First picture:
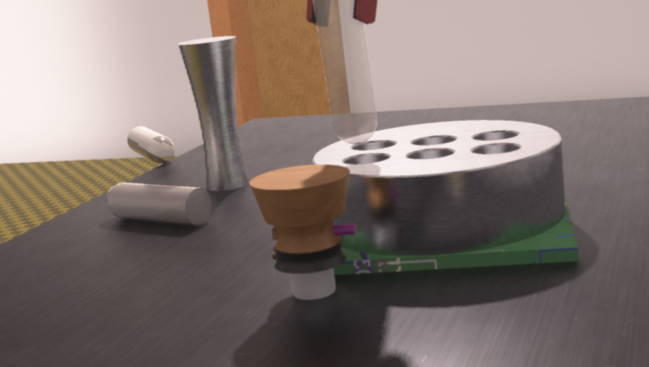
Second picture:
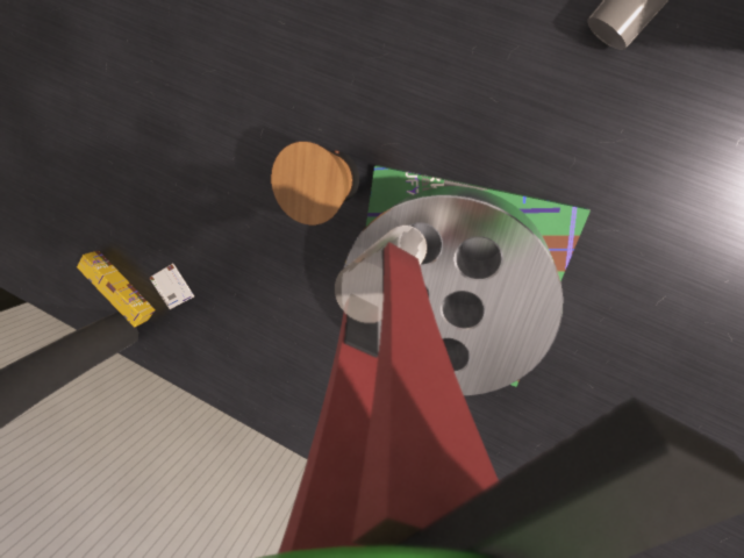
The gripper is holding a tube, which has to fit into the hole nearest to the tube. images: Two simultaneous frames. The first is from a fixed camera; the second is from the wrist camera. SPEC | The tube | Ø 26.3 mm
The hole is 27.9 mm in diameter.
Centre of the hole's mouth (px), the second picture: (420, 244)
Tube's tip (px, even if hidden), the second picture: (408, 242)
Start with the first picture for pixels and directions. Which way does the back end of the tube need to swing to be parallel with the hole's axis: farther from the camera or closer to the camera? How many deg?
Closer, 1°
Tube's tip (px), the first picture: (358, 143)
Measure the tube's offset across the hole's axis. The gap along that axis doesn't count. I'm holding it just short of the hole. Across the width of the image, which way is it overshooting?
To the left.
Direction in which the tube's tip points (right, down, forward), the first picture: [0.16, 0.97, 0.20]
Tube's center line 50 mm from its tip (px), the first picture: (345, 58)
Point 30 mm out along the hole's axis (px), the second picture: (409, 258)
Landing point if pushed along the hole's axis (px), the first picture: (359, 161)
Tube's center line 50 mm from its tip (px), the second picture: (389, 265)
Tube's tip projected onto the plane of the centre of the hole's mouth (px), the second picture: (412, 238)
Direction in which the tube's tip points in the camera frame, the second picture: [0.29, -0.33, 0.90]
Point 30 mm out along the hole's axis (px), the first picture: (360, 109)
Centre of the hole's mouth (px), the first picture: (366, 158)
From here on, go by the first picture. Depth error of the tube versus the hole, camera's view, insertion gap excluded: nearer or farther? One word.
nearer
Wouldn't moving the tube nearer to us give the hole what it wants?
No
